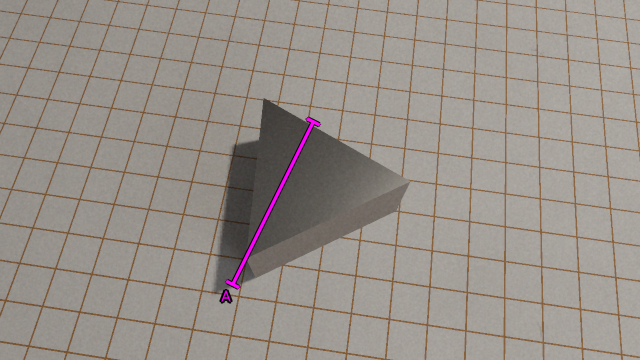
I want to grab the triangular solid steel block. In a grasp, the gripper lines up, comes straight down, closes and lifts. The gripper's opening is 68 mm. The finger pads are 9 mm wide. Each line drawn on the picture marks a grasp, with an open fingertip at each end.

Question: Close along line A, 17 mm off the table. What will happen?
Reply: It's held firmly, and lifts cleanly.
